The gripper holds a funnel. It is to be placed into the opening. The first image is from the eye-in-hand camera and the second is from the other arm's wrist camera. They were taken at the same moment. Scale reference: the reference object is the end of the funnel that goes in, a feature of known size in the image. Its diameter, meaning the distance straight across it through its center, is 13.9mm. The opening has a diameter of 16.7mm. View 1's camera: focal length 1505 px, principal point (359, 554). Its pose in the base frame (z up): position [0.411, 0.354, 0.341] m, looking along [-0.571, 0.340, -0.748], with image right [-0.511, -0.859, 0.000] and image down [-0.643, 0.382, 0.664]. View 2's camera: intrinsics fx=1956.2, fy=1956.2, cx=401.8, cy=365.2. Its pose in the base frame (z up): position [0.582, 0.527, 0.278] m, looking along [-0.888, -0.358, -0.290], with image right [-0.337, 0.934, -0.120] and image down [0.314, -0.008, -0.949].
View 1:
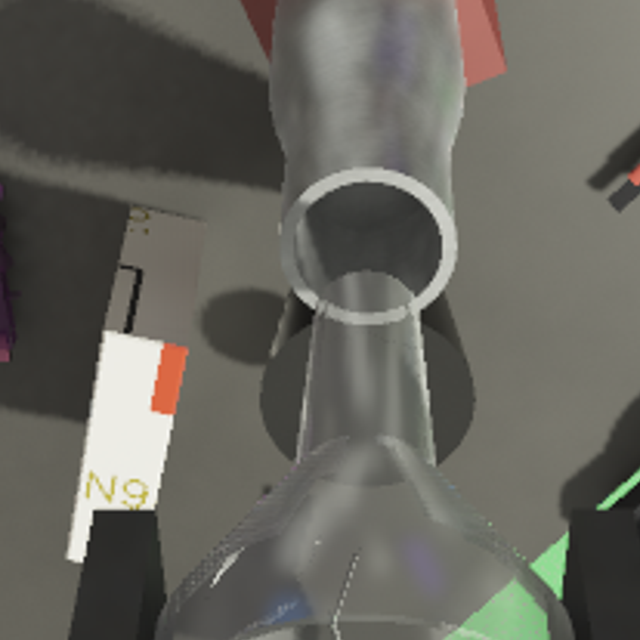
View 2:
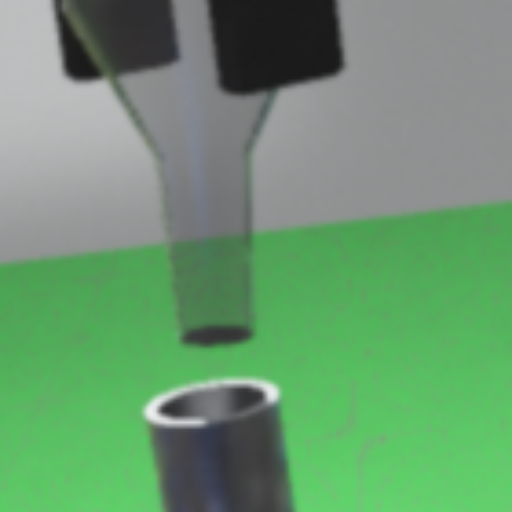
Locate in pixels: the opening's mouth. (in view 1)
(367, 249)
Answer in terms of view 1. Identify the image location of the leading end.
(366, 313)
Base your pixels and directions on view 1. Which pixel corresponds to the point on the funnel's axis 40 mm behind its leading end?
(364, 589)
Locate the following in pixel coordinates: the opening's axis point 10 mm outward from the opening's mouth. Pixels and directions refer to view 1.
(368, 297)
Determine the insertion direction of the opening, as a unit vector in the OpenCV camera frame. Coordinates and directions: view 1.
[0.00, -0.66, 0.75]
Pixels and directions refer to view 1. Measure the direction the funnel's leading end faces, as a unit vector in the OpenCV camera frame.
[0.01, -0.73, 0.69]
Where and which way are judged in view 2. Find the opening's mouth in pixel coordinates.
(211, 401)
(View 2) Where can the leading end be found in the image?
(216, 337)
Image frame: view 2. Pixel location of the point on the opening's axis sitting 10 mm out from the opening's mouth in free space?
(201, 337)
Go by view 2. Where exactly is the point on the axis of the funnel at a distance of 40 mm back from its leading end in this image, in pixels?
(196, 64)
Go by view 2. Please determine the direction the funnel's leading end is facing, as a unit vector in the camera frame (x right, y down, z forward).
[0.05, 0.97, 0.24]
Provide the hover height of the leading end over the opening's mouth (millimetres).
9.3 mm
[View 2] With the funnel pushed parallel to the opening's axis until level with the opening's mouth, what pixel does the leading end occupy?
(225, 397)
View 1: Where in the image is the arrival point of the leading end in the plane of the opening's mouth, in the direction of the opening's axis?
(366, 268)
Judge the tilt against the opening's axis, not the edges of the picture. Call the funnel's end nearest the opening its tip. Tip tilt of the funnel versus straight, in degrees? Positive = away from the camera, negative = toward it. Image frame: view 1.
-5°
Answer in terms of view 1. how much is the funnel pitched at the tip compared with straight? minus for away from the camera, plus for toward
+5°
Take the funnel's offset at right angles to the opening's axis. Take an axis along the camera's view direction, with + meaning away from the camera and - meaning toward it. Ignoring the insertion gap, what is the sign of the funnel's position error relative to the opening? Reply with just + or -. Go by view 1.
+
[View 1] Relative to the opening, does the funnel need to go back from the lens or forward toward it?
Forward toward the lens, 2.4 mm.
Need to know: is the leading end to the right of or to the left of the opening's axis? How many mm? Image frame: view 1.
Left, 0.2 mm
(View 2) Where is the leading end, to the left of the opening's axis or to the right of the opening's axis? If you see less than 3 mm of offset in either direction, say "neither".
neither
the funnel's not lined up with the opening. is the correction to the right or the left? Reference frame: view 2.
to the left
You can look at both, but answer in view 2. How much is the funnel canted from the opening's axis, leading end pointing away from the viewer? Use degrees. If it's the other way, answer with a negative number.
-2
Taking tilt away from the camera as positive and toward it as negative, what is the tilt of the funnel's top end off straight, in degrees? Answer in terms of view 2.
+2°
